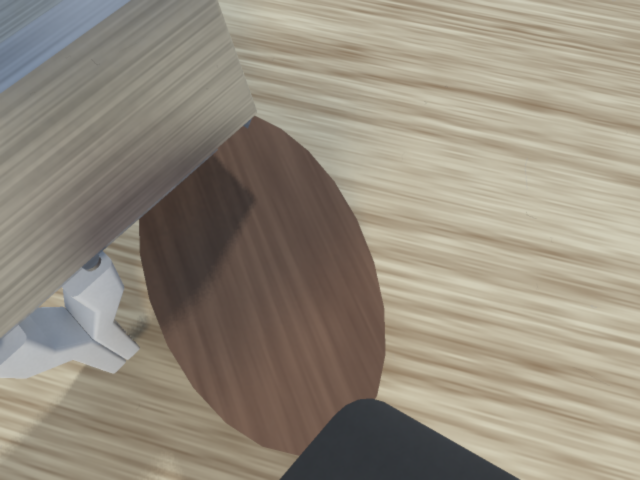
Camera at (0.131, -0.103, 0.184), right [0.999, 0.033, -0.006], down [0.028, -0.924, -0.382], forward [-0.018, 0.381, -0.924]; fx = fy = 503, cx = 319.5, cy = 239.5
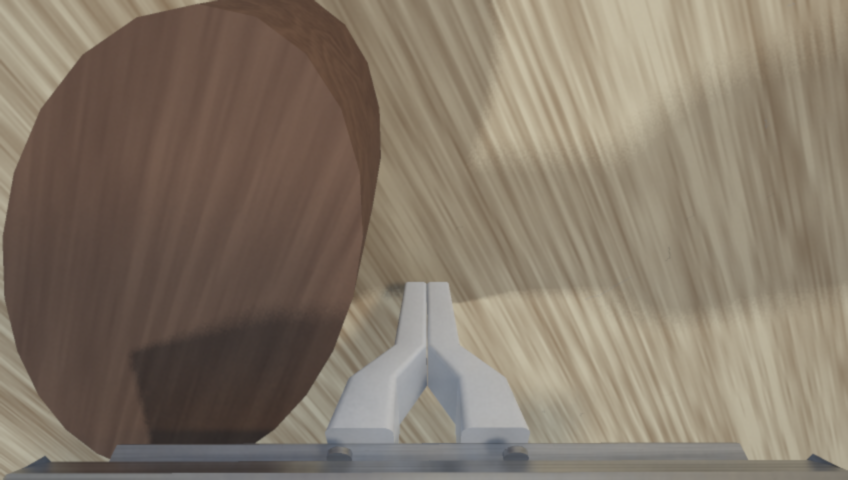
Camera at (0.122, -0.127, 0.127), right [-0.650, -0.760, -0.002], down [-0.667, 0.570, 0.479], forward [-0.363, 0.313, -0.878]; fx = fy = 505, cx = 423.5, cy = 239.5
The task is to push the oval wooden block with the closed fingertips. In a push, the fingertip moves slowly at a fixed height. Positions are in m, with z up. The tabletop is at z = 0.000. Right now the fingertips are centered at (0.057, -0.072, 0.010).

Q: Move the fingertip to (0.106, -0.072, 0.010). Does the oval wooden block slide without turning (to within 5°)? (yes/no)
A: no

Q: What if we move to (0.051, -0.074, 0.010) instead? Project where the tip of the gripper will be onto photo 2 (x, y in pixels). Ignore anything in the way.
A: (445, 313)

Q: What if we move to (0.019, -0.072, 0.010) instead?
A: (506, 381)
